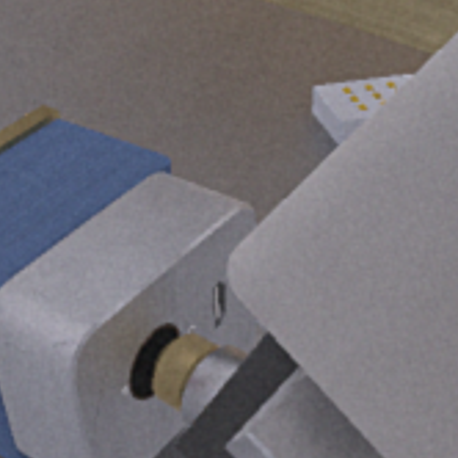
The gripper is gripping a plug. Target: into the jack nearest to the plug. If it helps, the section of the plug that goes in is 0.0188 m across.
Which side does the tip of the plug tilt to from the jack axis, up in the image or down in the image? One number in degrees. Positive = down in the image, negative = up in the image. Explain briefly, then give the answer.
Tip at (172, 363)
10 mm back along its center line: (201, 380)
If it were straight, that would be at (204, 379)
The difference has a component of 2.5 px down in the image
At about 4.12 px/mm, that's 2.5 / 4.12 = 0.6 mm
Its rear end leans asin(0.6 / 10) = 3° that way, so its tip points up in the image
Answer: -3

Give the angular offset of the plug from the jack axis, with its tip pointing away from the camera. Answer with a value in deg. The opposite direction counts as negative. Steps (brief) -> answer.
If it were straight, the plug would be seen about 62° from end-on
It's seen about 56° from end-on
Its rear end leans 62 - 56 = 6° towards the camera, so its tip points away from the camera
Answer: 6

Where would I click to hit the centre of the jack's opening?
(155, 362)

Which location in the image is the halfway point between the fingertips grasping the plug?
(229, 414)

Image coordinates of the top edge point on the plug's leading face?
(185, 340)

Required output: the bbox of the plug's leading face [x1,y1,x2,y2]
[153, 338, 190, 386]

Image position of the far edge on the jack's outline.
(172, 370)

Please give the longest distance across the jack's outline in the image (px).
77

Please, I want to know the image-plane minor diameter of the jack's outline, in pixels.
37

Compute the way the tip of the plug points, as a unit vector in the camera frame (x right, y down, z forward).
[-0.76, -0.44, 0.47]

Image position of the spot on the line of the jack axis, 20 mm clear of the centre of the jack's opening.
(221, 394)

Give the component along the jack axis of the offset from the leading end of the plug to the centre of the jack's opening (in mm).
3.5

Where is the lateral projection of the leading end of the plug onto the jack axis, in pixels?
(167, 367)

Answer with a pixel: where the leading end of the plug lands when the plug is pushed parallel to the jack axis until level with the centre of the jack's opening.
(160, 357)
